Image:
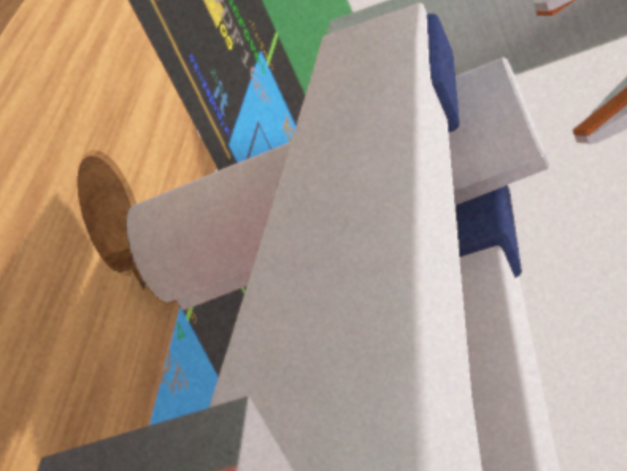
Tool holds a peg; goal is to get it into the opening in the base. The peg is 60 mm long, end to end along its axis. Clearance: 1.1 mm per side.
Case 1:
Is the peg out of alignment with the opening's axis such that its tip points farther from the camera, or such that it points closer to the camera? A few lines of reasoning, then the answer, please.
Tip at x=150, y=253
50 mm back along its center line: x=463, y=130
If it were straight, that would be at x=468, y=150
The difference has a component of 2.3 px farther from the camera
At about 0.96 px/mm, that's 2.3 / 0.96 = 2.4 mm
Its rear end leans asin(2.4 / 50) = 3° that way, so its tip points closer to the camera
Final answer: Closer
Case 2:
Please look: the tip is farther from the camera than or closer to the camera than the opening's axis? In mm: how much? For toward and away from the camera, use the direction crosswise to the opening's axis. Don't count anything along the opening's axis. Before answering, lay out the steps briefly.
Tip at x=150, y=253, opening at x=111, y=212
Gap along the axis ≈ 0.7 mm
Pushed straight in, it lands at x=146, y=254
Its miss has a component of 20.4 px farther from the camera
Scale that way ≈ 2.88 px/mm
Offset = 20.4 / 2.88 = 7.1 mm
Final answer: Farther, 7.1 mm
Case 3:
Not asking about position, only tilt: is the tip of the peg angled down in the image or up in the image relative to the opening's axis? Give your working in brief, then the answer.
Tip at x=150, y=253
50 mm back along its center line: x=463, y=130
If it were straight, that would be at x=468, y=150
The difference has a component of 20.6 px up in the image
At about 7.04 px/mm, that's 20.6 / 7.04 = 2.9 mm
Its rear end leans asin(2.9 / 50) = 3° that way, so its tip points down in the image
Final answer: Down
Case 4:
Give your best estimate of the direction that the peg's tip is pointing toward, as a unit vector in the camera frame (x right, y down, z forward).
[-0.92, 0.37, 0.11]
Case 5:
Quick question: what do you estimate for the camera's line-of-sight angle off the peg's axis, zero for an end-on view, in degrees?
69 degrees
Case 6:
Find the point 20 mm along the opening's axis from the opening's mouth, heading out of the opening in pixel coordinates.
x=239, y=170
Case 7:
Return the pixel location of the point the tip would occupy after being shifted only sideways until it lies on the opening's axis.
x=116, y=210
